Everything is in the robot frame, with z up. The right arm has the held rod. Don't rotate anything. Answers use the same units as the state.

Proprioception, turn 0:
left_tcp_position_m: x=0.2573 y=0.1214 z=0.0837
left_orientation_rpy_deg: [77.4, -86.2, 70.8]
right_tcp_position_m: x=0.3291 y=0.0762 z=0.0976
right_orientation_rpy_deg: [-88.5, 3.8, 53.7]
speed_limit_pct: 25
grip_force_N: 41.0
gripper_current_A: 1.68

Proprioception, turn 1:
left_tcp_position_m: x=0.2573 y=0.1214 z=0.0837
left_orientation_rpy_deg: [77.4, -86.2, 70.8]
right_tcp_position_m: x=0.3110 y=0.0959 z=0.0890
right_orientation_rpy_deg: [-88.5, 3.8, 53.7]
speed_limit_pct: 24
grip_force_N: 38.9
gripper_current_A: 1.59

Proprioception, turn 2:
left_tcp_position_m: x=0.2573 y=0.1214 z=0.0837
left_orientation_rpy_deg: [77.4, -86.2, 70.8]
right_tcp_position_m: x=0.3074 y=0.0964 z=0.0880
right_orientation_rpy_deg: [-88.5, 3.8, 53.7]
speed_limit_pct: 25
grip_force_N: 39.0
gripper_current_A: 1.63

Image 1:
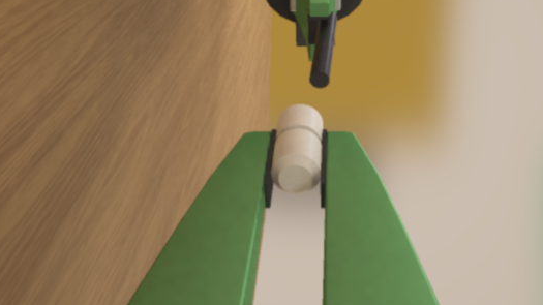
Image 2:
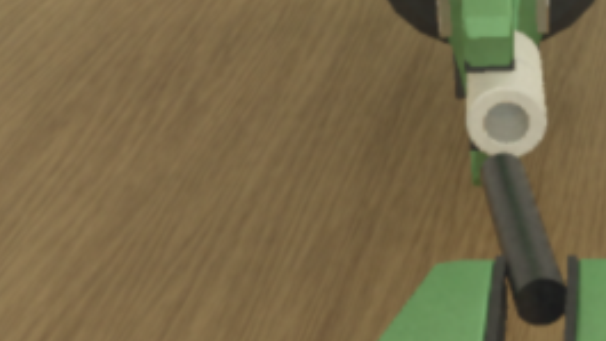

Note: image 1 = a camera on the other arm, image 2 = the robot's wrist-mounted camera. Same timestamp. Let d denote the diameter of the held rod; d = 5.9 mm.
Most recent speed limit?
25%
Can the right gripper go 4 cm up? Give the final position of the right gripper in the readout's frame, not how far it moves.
x=0.3074 y=0.0964 z=0.1280
